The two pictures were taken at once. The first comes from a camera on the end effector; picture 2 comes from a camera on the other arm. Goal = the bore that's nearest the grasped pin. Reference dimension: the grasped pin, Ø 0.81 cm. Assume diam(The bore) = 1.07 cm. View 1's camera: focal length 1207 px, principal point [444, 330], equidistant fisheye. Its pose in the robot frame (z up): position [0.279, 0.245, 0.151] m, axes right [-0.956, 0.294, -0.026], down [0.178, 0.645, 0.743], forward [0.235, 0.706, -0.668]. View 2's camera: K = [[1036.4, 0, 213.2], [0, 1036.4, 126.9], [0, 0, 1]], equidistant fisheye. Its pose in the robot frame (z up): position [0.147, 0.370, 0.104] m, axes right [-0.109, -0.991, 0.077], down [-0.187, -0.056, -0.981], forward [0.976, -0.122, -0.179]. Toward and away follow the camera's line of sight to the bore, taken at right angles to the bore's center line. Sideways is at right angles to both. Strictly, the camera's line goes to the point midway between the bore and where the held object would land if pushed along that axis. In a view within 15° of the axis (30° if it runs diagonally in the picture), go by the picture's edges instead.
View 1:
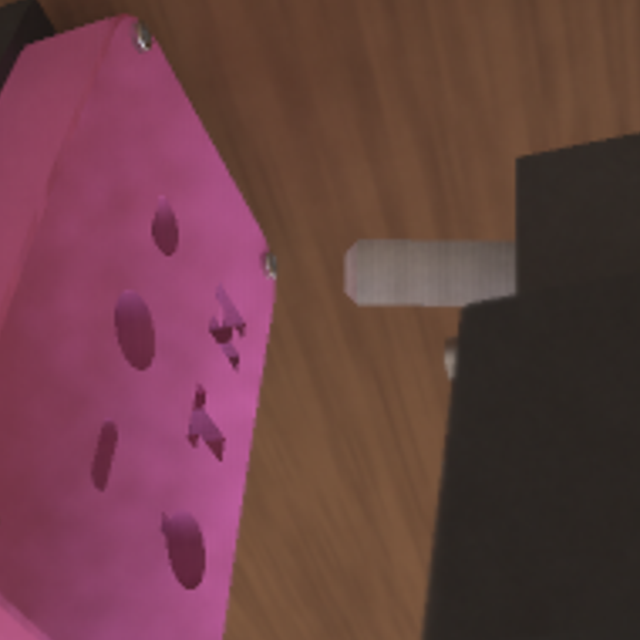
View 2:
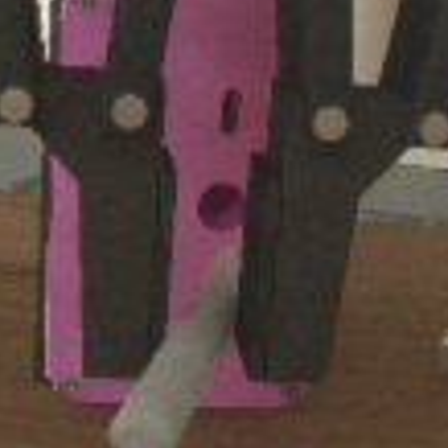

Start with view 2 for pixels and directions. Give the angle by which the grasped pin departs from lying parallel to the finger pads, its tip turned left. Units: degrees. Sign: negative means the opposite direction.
-18
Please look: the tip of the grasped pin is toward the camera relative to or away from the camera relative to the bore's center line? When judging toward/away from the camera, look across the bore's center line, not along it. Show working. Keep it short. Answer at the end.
View 2: tip at [241, 262], bore at [222, 207]
View 1: tip at [346, 272], bore at [135, 330]
Let g be the gap along the axis, d the offset away from view 2's camera, and s the offset to the right in view 2
s ≈ -1.0 mm
In view 2 it looks 10.5 mm out along the axis: 0.29 g + 0.96 d + 0.01 s = 10.5
In view 1 it looks 26.8 mm out along the axis: 0.88 g + 0.15 d - 0.44 s = 26.8
Solving: g = 29.6 mm, d = 2.0 mm
So: Away
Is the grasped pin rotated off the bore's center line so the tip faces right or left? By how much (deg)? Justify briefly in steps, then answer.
Tip at [241, 262]
50 mm back along its center line: [176, 376]
If it were straight, that would be at [290, 376]
The difference has a component of 104.6 px left
At about 7.33 px/mm, that's 104.6 / 7.33 = 14.3 mm
Its rear end leans asin(14.3 / 50) = 17° that way, so its tip points right
So: 17° right
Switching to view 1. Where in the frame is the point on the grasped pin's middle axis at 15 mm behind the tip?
[468, 273]
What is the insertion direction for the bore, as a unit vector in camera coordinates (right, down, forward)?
[-0.96, 0.18, 0.24]
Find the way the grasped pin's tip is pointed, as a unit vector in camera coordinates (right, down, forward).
[-1.00, 0.00, -0.01]
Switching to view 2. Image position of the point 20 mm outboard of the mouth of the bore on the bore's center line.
[235, 234]
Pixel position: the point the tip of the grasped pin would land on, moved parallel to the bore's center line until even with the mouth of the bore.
[222, 218]
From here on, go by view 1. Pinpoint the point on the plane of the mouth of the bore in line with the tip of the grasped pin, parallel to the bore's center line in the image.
[138, 316]
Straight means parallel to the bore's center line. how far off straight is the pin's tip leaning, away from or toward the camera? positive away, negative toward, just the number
-14°
